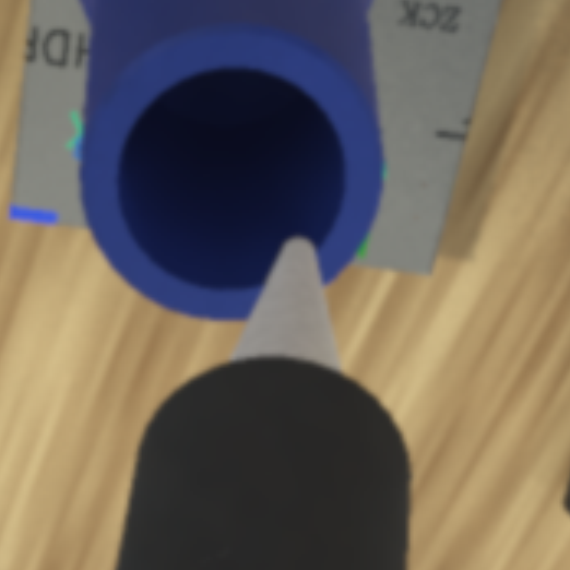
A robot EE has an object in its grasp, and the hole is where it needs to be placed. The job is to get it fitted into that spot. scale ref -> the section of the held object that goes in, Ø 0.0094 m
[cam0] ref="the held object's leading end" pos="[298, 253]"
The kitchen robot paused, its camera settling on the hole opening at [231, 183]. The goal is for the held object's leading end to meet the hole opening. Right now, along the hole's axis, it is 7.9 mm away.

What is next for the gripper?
Swing the object's tail end 5° right, pivoting on its tip. Shift the object 4 mm left. Then slide it straight in.
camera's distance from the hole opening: 14.6 cm
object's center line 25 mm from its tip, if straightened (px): [311, 497]
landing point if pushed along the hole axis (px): [295, 188]
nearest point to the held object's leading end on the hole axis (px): [232, 248]
